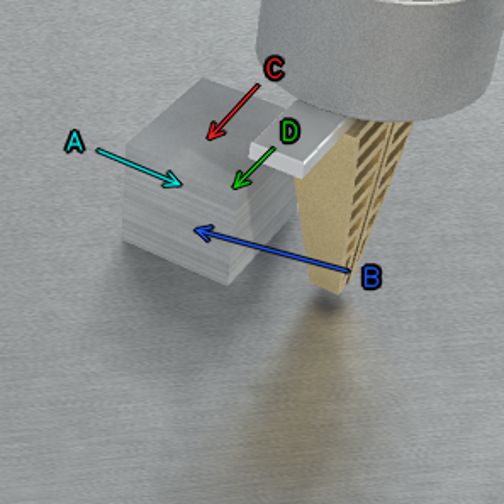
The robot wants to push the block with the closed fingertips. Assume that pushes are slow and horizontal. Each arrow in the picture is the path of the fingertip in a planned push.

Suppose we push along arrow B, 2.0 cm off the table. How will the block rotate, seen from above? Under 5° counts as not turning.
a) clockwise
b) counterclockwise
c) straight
a
